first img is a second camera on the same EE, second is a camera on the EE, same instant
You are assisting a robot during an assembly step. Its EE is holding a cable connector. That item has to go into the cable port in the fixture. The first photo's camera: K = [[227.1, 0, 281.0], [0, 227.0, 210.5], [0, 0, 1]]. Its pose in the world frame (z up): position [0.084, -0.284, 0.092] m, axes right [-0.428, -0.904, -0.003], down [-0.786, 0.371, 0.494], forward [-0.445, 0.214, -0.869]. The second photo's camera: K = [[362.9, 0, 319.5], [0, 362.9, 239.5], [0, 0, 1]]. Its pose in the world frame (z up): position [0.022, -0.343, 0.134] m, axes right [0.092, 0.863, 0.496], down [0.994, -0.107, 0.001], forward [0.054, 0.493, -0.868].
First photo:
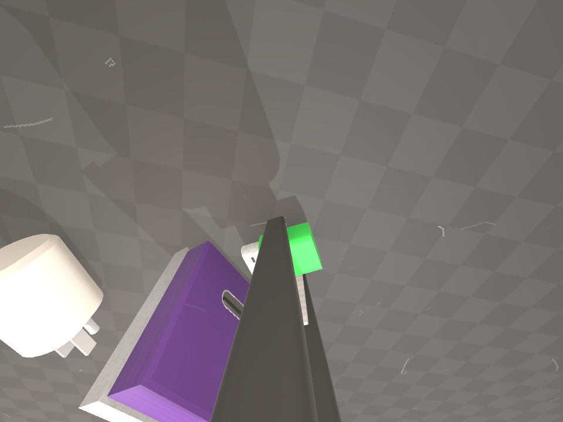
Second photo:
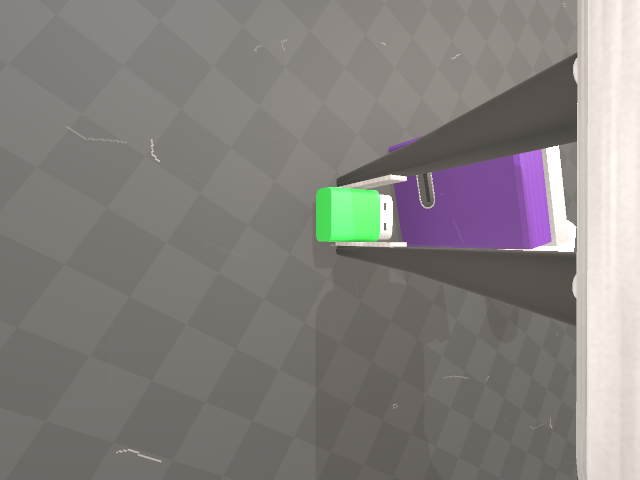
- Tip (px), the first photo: (249, 263)
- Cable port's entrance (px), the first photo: (236, 307)
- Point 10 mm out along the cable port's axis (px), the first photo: (254, 300)
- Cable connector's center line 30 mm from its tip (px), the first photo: (310, 246)
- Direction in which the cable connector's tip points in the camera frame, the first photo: [-0.94, 0.29, 0.15]
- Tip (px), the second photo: (387, 217)
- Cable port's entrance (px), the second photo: (425, 184)
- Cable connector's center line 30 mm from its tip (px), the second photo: (328, 214)
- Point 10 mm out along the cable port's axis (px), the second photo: (407, 187)
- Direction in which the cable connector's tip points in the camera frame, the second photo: [0.87, 0.00, 0.49]
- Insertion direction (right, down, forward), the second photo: [0.85, -0.20, 0.49]
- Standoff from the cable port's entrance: 1.36 cm
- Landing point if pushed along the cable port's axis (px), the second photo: (410, 212)
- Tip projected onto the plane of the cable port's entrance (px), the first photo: (226, 274)
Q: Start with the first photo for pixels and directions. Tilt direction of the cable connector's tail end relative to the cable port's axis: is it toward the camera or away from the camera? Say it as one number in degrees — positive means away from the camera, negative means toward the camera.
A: 8.0
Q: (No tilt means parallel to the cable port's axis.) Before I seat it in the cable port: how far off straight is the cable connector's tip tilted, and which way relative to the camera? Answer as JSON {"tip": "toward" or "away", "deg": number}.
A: {"tip": "toward", "deg": 8.0}
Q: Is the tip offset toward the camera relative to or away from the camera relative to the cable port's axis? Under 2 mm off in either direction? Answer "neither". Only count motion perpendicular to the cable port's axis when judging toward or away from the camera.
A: neither
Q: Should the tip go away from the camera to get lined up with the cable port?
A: No
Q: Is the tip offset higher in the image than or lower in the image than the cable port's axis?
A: Higher
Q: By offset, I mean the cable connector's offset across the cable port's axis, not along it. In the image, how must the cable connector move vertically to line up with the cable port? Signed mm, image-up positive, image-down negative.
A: -15.9 mm
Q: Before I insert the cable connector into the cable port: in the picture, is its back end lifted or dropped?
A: Dropped
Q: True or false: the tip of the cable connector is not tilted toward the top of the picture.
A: False
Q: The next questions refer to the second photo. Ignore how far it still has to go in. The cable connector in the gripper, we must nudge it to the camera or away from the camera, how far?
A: To the camera, 11.8 mm.
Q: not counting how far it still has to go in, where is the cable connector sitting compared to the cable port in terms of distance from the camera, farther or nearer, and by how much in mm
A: farther, 11.8 mm
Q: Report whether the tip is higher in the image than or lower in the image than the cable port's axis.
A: Lower
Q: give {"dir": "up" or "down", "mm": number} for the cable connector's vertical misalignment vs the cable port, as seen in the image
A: {"dir": "down", "mm": 10.8}
